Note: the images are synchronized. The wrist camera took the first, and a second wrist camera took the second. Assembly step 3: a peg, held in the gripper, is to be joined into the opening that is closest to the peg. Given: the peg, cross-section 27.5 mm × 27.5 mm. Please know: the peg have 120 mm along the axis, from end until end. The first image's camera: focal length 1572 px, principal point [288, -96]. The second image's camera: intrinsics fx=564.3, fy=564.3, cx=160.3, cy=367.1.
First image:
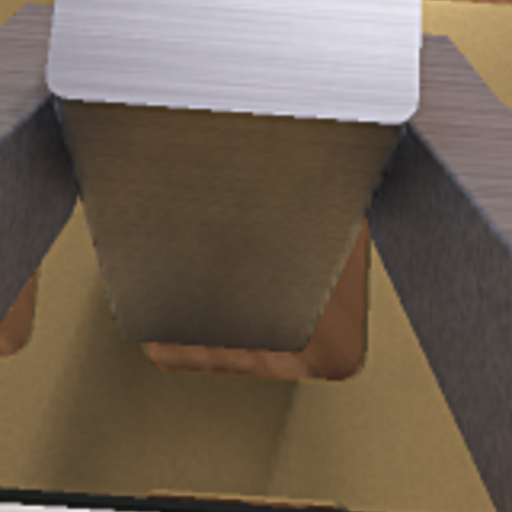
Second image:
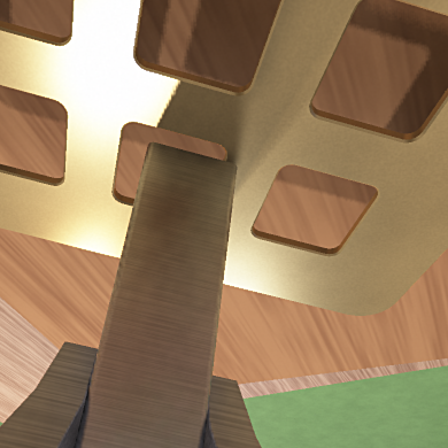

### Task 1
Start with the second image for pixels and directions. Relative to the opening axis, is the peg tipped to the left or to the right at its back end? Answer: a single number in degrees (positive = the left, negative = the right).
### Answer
0
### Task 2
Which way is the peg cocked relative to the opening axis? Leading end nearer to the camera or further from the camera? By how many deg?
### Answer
0 degrees
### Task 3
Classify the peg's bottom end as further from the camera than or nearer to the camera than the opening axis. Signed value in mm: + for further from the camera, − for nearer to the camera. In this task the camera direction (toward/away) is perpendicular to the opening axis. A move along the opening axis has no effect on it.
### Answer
1.5
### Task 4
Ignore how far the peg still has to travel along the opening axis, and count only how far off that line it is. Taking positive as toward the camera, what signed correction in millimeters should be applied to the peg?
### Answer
+1.5 mm
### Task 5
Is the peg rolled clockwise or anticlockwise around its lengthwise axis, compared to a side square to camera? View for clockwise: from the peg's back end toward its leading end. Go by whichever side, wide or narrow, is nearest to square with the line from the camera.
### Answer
clockwise
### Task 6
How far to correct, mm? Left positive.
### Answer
6.1 mm
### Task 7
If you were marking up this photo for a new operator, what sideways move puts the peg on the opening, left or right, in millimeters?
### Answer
Left, 6.1 mm
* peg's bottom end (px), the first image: [219, 250]
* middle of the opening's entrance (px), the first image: [260, 264]
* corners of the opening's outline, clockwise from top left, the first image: [163, 152], [370, 167], [362, 381], [143, 366]
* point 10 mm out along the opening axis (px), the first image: [263, 251]
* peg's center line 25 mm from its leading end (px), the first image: [222, 212]
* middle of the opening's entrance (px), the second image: [166, 175]
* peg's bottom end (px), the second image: [183, 187]
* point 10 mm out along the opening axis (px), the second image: [161, 198]
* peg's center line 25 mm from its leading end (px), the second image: [172, 246]
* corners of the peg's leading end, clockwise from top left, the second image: [148, 140], [238, 164], [213, 228], [134, 207]
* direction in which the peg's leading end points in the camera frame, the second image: [0.15, -0.85, 0.50]
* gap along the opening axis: 1.8 mm
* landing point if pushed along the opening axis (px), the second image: [184, 183]
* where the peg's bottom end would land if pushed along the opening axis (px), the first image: [219, 252]
